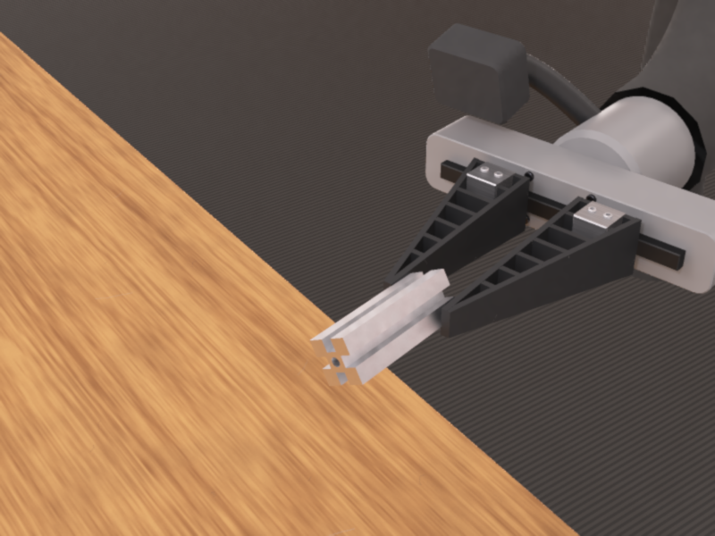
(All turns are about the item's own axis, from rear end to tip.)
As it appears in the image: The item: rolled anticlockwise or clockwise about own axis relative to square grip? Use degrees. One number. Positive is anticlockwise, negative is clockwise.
30
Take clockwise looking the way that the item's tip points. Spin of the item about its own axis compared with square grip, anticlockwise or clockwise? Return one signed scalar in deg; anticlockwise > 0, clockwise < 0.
-30
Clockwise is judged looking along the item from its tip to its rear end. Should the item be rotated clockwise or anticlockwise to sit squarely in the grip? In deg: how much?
clockwise, 30°
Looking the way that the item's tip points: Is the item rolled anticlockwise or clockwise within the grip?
clockwise
